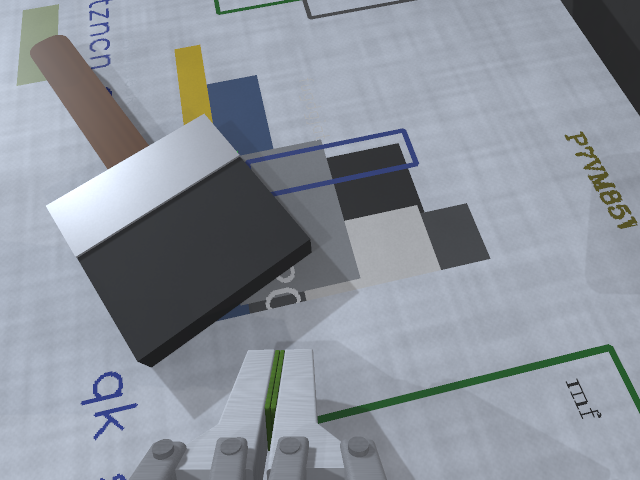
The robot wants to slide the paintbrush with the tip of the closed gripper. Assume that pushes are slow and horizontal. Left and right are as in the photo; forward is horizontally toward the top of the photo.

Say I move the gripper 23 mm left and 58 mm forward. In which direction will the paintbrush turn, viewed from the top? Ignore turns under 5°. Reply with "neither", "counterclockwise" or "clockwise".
counterclockwise
